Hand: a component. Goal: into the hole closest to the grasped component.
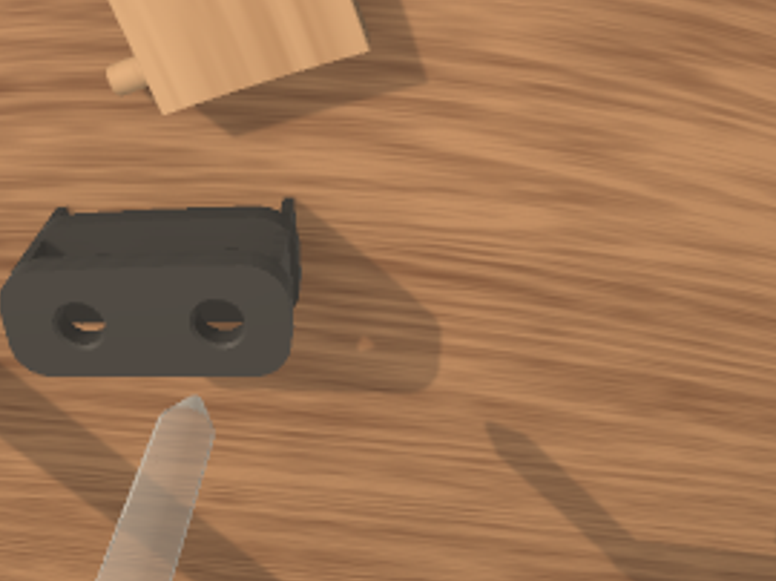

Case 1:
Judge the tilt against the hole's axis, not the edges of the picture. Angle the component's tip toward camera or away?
toward

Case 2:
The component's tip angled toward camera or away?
away

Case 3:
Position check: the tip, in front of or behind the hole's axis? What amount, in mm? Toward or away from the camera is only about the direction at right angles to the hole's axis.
5.4 mm in front

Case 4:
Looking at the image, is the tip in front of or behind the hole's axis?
In front

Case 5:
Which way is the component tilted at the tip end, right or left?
Right

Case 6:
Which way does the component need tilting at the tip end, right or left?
Left
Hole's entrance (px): [218, 324]
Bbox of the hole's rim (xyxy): [193, 302, 244, 345]
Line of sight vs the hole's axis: 33 degrees
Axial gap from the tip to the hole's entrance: 37.2 mm
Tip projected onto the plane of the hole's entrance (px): [223, 305]
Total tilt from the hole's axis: 2 degrees
